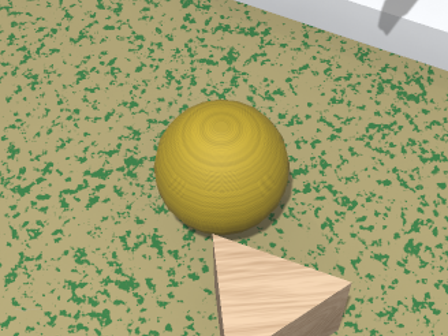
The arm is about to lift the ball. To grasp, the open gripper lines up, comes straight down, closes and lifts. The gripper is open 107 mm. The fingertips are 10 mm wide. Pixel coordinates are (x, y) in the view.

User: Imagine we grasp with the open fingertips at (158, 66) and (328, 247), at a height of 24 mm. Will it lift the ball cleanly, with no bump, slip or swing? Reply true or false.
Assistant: true
